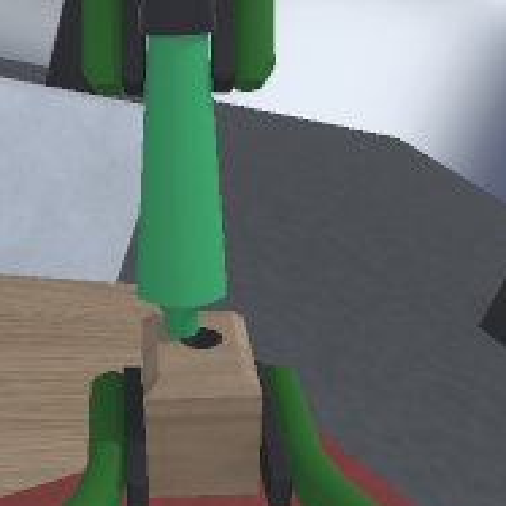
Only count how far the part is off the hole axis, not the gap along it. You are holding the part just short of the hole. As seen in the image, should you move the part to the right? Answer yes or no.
Yes
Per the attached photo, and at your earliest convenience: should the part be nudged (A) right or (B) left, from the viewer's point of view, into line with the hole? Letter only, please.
A
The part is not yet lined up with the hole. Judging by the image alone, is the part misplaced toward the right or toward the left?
Toward the left
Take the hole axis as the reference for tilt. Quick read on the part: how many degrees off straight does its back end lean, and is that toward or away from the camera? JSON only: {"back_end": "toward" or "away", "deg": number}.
{"back_end": "away", "deg": 6}
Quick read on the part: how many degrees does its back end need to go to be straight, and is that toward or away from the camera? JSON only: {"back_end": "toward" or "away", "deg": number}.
{"back_end": "toward", "deg": 6}
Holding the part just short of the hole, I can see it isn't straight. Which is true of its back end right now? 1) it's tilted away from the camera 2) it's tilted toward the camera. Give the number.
1
